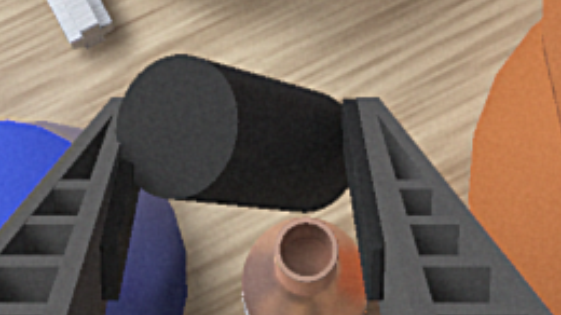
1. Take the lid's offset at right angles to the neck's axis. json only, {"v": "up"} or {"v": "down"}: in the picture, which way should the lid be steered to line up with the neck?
{"v": "down"}
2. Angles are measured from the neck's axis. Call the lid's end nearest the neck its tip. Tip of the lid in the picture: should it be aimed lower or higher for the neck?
lower
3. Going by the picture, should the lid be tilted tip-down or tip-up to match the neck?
tip-down
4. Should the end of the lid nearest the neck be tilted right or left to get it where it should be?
left
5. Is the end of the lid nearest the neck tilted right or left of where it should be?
right
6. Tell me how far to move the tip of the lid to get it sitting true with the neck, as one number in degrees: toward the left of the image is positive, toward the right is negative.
27.3°
